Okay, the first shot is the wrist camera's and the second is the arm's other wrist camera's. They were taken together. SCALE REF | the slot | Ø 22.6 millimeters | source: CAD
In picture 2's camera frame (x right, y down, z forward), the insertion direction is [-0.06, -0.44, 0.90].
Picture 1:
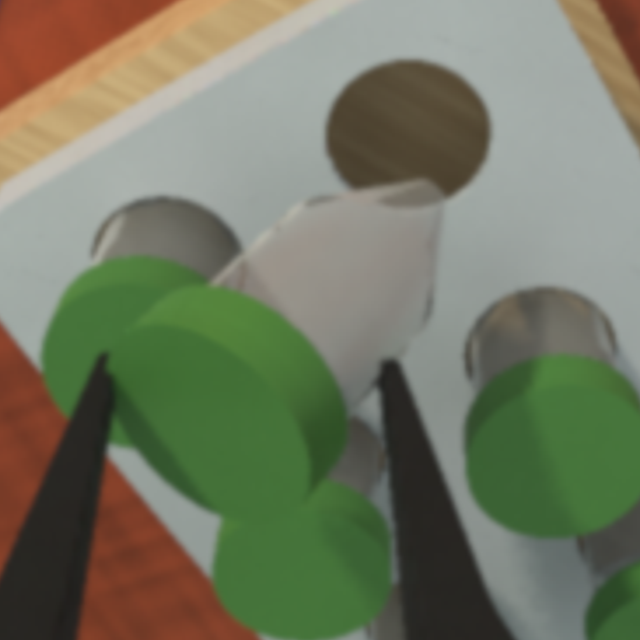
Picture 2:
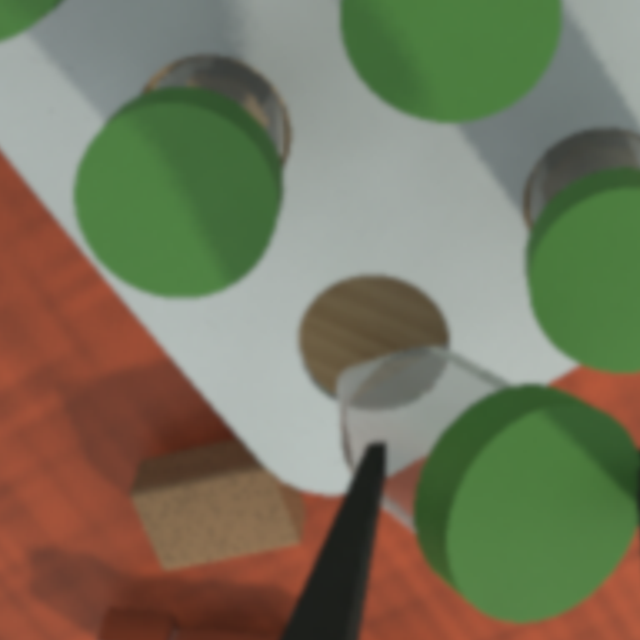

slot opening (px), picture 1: [408, 138]
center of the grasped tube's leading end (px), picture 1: [426, 198]
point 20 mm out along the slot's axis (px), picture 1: [411, 202]
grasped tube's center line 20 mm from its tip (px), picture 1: [346, 281]
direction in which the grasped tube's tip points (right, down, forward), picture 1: [0.55, -0.49, 0.68]
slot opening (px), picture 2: [373, 344]
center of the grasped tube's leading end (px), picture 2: [354, 384]
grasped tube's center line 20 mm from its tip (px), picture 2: [423, 431]
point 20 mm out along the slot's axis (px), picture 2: [368, 413]
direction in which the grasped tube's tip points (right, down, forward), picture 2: [-0.53, -0.25, 0.81]
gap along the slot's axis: 14.9 mm
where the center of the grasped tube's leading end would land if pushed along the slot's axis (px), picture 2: [359, 334]
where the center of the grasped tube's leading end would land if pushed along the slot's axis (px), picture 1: [423, 151]
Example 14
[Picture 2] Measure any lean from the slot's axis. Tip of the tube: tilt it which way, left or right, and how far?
27° to the right
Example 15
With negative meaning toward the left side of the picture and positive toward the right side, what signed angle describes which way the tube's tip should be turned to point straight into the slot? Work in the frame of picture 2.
+27°
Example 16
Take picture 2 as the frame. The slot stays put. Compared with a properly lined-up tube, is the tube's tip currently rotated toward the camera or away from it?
The tip is rotated 13° away from the camera.
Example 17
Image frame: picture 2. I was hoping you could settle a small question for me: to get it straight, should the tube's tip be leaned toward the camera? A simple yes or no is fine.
Yes
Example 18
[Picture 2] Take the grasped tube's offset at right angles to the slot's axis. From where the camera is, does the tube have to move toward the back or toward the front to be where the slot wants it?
back
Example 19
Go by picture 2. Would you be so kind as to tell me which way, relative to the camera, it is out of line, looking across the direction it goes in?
Toward the camera
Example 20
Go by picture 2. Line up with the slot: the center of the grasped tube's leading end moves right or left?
right
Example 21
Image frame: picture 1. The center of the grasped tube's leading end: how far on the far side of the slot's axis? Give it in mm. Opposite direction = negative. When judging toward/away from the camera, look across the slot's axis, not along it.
1.9
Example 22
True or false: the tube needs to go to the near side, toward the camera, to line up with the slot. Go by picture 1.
True
